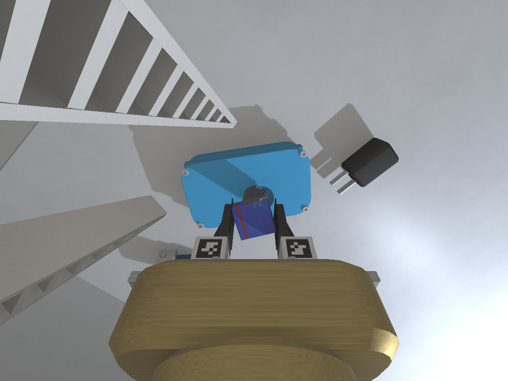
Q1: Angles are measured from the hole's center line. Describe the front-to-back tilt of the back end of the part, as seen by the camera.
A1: Leaning toward the camera
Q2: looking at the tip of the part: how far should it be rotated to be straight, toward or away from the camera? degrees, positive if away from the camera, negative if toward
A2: -8°
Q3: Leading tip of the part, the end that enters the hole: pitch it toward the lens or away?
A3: Toward the lens
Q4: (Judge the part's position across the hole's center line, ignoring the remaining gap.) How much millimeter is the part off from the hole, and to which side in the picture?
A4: 3.4 mm to the left
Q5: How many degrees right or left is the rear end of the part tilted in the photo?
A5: 5° left.
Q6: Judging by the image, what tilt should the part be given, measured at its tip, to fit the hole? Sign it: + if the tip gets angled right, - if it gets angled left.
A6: -5°
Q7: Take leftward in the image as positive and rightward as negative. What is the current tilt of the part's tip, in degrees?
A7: -5°
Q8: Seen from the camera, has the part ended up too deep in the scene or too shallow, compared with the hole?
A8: Too shallow
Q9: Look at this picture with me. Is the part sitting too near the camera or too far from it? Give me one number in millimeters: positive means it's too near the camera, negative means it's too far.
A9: +5.1 mm
